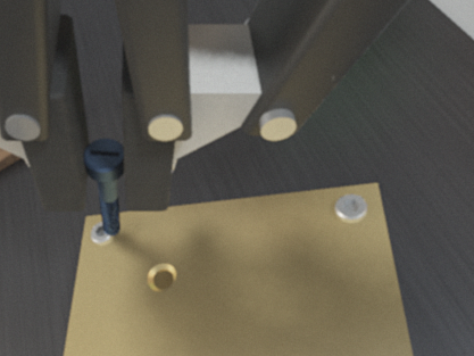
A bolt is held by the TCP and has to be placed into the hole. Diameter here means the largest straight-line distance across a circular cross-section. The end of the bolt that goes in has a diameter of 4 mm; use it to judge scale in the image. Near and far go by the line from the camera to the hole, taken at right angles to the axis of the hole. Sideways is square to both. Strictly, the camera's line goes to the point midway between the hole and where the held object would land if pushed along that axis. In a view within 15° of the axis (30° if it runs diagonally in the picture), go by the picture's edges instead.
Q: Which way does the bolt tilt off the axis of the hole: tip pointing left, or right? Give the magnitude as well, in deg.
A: 16° left
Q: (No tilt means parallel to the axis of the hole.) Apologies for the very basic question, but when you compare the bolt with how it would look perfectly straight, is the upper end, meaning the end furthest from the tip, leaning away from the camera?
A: No
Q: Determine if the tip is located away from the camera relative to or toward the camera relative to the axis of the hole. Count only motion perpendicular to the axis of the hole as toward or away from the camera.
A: away
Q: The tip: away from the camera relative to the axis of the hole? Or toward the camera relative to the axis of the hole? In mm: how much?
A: 16.2 mm away
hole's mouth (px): (161, 277)
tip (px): (111, 228)
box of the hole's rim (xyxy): [151, 267, 172, 287]
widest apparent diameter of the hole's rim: 22 px
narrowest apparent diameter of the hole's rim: 19 px
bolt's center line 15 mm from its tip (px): (108, 191)
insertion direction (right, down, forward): [0.34, 0.49, 0.80]
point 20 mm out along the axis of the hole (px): (127, 233)
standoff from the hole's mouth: 2.7 mm
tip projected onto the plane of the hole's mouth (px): (116, 234)
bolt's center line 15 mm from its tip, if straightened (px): (82, 192)
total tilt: 20°
